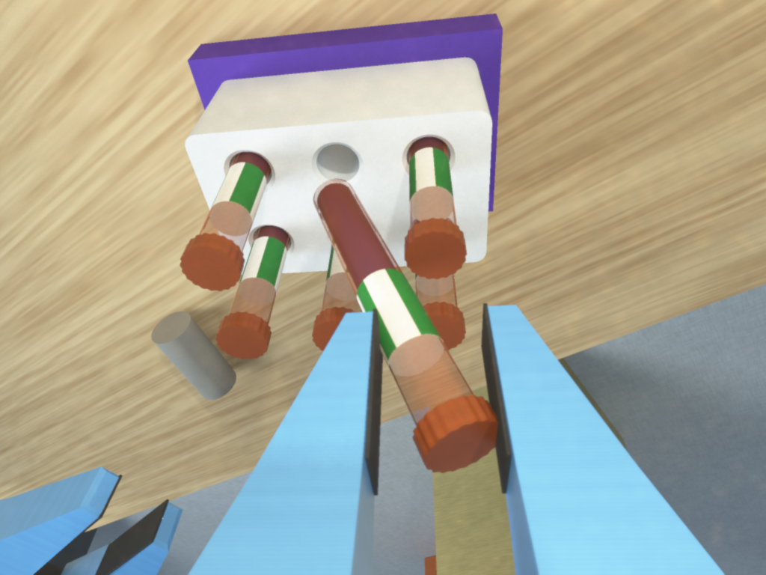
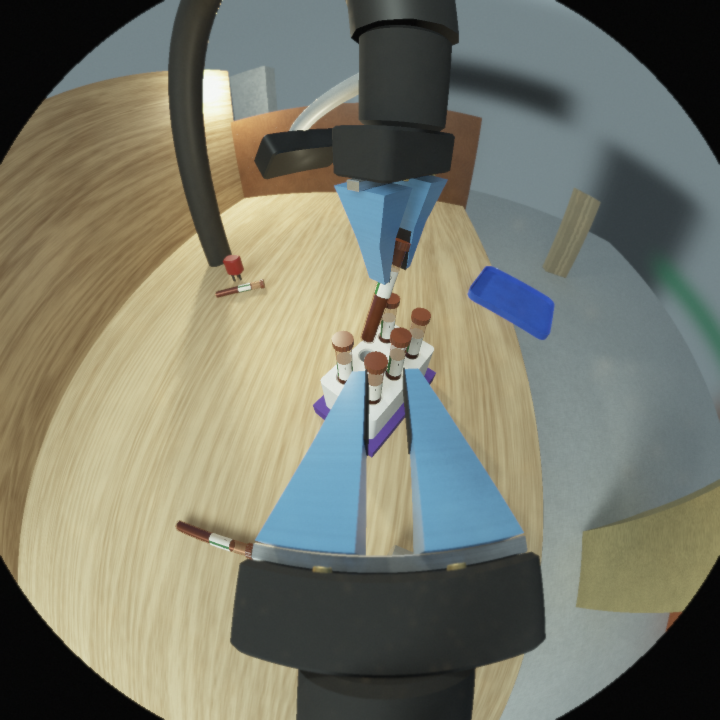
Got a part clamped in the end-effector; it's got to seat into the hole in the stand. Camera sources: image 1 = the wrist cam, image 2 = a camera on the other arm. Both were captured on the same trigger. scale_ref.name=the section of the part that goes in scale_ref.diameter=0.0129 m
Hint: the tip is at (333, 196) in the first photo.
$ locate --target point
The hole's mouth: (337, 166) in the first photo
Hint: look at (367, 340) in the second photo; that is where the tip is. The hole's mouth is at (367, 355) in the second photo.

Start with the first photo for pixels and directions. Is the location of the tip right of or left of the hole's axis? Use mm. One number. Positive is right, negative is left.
0

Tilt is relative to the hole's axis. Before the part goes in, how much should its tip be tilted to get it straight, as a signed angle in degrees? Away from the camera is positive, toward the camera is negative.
-5°

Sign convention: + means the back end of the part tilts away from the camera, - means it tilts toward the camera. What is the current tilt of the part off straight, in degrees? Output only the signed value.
-5

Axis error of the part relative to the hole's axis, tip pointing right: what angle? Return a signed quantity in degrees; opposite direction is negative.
-21

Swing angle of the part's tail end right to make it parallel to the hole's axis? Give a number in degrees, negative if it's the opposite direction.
-21

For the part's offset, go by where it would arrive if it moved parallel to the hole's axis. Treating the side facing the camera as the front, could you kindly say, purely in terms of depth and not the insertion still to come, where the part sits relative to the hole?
In front of it

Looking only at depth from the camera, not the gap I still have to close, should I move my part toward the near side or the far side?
Toward the far side.
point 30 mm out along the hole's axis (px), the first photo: (328, 219)
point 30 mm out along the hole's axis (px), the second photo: (368, 333)
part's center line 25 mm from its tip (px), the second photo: (375, 315)
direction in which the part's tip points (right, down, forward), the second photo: [-0.26, 0.77, 0.59]
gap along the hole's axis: 20 mm
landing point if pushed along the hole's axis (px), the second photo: (366, 354)
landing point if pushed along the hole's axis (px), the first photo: (339, 161)
